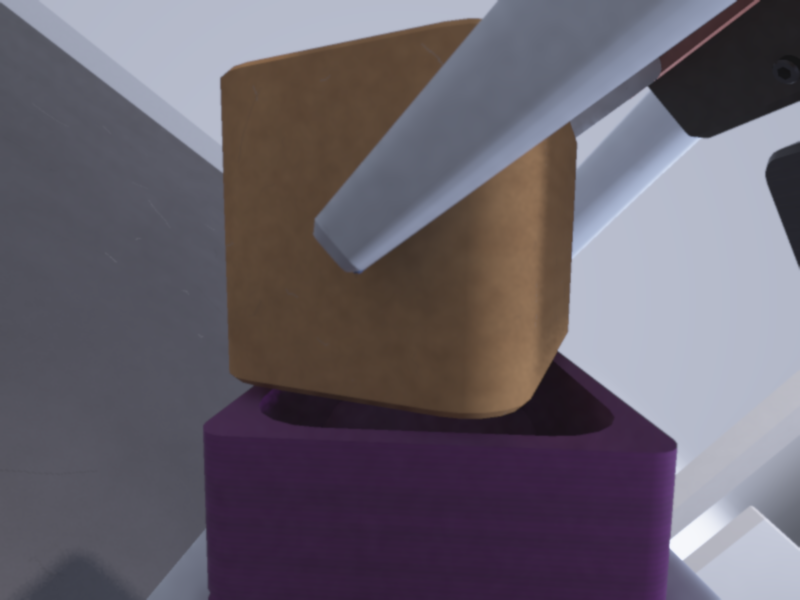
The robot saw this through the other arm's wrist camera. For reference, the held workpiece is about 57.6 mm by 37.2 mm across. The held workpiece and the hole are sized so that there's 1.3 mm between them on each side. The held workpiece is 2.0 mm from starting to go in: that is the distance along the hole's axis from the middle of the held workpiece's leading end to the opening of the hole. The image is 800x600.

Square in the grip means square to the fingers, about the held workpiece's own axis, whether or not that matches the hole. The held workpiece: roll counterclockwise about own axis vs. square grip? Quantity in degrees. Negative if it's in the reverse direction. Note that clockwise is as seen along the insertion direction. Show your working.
Across its leading end, its midline runs from (337, 338) to (548, 360)
Square in the fingers, that would run from (322, 346) to (545, 351)
So it's rolled about 21° clockwise
Final answer: -21
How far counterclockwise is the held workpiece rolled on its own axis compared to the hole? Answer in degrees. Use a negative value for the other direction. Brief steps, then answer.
Across its leading end, its midline runs from (337, 338) to (548, 360)
Matched to the hole, that would run from (322, 346) to (545, 351)
So it's rolled about 21° clockwise
Final answer: -21
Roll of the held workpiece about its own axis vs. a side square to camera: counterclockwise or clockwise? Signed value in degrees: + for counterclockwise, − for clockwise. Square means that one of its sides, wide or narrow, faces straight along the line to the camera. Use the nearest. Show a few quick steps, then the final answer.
Across its leading end, its midline runs from (337, 338) to (548, 360)
Square to the camera, that would run from (322, 346) to (546, 351)
So it's rolled about 20° clockwise
Final answer: -20
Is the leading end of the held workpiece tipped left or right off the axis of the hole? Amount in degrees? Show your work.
Leading end at (432, 348)
10 mm back along its center line: (433, 286)
If it were straight, that would be at (433, 286)
The difference has a component of 0.3 px left
At about 6.39 px/mm, that's 0.3 / 6.39 = 0.0 mm
Its back end leans asin(0.0 / 10) = 0° that way
Final answer: 0 degrees
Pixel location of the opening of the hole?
(431, 360)
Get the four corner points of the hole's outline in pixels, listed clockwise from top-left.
(232, 424), (343, 327), (520, 331), (644, 439)
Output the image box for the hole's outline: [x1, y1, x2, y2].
[232, 327, 644, 439]
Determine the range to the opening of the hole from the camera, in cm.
7.6 cm
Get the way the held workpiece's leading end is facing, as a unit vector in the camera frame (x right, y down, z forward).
[-0.01, 0.99, 0.11]
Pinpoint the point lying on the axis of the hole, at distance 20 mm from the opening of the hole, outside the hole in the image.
(434, 234)
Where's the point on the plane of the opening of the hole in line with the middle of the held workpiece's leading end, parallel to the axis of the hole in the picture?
(432, 361)
